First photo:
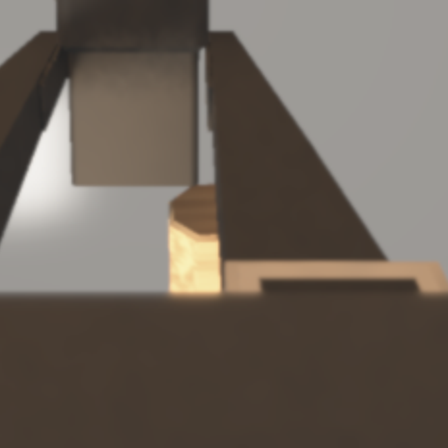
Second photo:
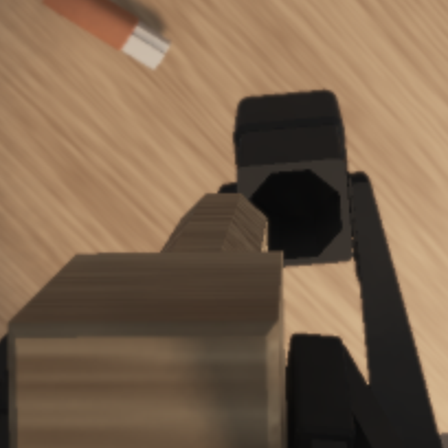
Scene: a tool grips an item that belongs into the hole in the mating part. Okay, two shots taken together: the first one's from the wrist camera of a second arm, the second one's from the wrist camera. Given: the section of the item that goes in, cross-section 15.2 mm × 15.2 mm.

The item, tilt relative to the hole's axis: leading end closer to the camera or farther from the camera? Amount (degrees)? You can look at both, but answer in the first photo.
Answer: closer, 11°

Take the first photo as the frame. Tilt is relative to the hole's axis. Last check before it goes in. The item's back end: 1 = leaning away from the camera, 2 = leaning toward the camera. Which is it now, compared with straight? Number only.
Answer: 1

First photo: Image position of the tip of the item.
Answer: [212, 207]

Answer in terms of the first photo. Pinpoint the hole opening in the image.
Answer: [139, 160]

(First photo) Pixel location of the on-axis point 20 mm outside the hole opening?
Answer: [140, 267]

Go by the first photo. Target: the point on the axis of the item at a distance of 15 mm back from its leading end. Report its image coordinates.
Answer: [211, 275]

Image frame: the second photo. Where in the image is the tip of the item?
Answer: [224, 235]

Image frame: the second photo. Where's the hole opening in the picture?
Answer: [294, 215]

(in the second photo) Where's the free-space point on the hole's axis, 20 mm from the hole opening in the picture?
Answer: [297, 260]

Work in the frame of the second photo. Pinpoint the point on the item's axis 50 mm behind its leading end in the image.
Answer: [193, 321]

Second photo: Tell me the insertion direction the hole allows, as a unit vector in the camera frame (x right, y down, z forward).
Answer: [0.02, -0.18, 0.98]

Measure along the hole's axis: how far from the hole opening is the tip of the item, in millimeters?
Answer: 9.3 mm

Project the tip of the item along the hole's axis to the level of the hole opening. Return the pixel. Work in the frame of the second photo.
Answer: [226, 215]

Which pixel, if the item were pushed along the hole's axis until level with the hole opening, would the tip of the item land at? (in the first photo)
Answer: [212, 157]
